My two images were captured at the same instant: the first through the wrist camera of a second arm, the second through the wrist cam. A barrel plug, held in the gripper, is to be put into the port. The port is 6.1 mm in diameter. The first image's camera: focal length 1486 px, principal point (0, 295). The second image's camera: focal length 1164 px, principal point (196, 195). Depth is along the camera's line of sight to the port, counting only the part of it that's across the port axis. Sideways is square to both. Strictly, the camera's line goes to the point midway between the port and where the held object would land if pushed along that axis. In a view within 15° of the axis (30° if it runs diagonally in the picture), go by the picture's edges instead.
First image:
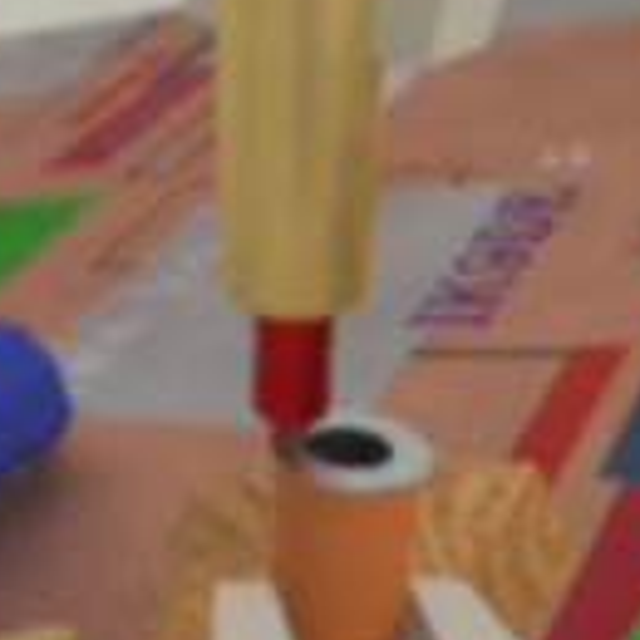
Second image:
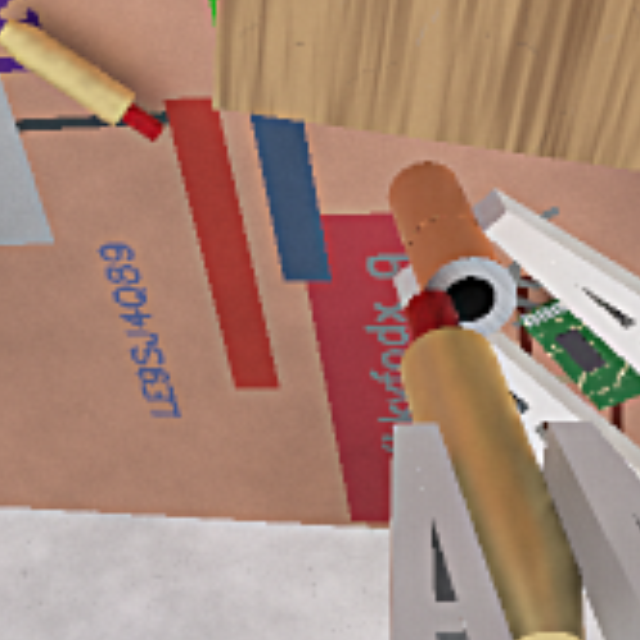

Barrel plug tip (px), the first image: (291, 415)
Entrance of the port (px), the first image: (349, 448)
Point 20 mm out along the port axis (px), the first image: (375, 174)
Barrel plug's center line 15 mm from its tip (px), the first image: (295, 227)
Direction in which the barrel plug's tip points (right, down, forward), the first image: [0.07, 0.87, 0.48]
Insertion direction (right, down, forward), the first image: [0.01, 0.91, 0.41]
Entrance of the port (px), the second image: (469, 299)
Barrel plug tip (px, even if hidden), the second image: (427, 304)
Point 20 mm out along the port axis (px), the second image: (512, 400)
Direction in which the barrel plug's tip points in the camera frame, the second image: [-0.02, -0.51, 0.86]
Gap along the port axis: 1 mm
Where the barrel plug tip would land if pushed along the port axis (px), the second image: (426, 300)
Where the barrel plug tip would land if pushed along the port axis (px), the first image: (290, 425)
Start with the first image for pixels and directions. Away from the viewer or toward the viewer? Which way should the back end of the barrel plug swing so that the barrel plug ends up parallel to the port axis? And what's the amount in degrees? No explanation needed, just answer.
6° away
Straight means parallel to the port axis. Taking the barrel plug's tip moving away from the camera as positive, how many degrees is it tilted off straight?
6°
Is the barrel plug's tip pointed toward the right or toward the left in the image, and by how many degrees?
Toward the right, 2°
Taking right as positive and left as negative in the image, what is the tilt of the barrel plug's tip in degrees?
2°
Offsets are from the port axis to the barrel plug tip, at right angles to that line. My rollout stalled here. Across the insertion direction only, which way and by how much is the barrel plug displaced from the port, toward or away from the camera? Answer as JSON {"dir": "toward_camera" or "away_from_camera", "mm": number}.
{"dir": "away_from_camera", "mm": 2}
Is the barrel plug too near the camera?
No
